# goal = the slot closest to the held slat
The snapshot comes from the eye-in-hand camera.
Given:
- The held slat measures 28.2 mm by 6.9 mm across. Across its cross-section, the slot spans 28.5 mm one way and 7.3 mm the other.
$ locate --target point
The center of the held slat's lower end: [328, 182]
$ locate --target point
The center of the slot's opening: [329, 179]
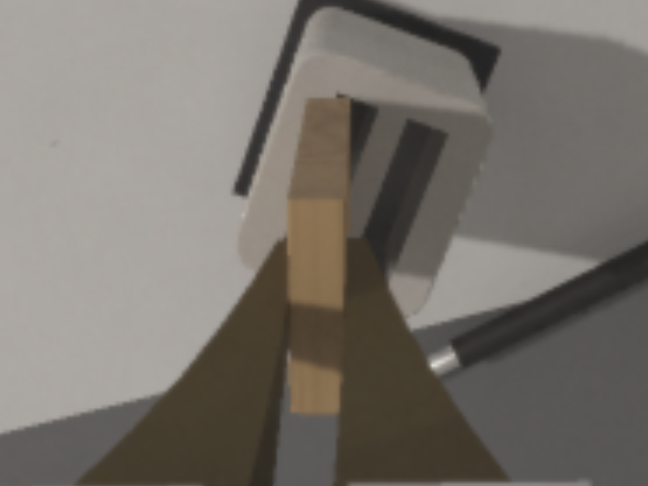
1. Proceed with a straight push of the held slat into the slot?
Not yet. Turn the held slat 20 deg clockwise, as seen from its tail end. Then push it straight in.
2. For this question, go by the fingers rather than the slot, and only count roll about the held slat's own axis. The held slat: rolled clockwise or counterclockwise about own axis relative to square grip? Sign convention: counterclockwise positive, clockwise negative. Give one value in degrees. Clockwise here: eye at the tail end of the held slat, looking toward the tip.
-1
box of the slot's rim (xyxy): [280, 92, 379, 262]
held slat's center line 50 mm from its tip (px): [319, 283]
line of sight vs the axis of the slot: 16 deg
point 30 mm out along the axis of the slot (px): [322, 235]
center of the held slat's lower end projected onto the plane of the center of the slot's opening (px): [328, 180]
